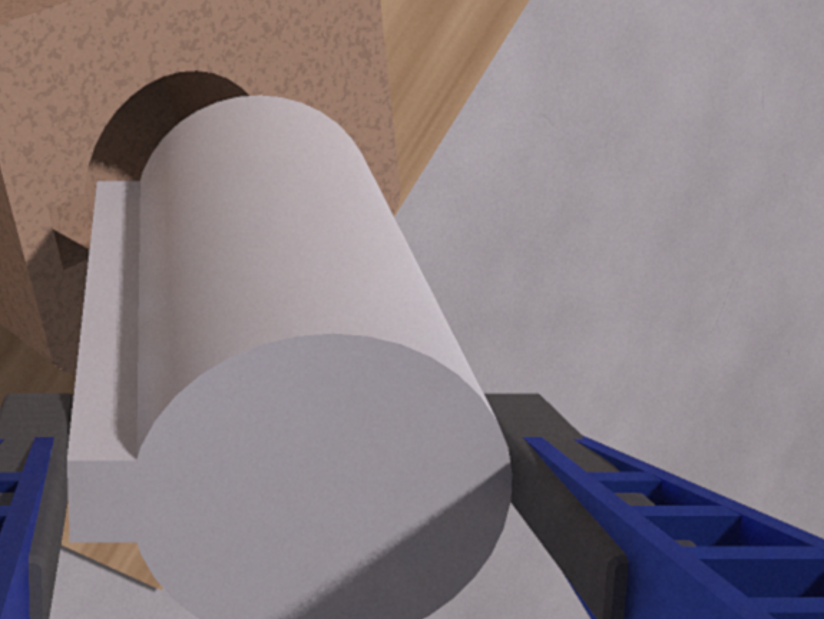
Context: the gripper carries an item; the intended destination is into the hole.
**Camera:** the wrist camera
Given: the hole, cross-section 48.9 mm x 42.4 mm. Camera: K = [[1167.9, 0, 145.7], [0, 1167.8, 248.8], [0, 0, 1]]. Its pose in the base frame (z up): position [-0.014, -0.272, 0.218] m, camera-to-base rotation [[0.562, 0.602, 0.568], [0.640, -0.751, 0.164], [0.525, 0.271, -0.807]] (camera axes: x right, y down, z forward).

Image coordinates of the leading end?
(254, 210)

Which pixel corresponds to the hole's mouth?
(183, 184)

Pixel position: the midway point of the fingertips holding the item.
(272, 420)

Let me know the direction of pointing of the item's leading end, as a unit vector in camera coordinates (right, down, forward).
[0.00, -0.41, 0.91]

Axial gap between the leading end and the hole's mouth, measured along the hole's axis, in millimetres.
21.3 mm

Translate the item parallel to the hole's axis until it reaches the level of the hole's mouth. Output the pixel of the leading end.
(185, 182)

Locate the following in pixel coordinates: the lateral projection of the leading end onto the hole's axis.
(252, 212)

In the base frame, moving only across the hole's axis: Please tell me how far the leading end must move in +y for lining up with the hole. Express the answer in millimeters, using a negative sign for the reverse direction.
-0.5

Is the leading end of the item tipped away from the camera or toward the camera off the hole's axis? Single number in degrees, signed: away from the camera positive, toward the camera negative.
26.7

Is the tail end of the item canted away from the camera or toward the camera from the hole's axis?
toward

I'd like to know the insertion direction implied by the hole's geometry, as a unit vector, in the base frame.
[0.00, 0.00, -1.00]

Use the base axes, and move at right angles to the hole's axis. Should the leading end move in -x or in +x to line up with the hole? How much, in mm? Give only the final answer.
-x, 0.1 mm

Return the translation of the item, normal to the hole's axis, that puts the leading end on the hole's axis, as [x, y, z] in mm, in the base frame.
[-0.1, -0.5, 0.0]

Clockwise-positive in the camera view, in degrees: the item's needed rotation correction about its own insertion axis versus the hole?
-11.6°

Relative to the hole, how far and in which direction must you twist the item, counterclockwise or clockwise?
Twist it 11.6° counterclockwise.

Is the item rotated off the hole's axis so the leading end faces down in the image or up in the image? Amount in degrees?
up, 18.5°

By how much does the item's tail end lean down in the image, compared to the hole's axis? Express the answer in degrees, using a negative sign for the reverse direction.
18.5
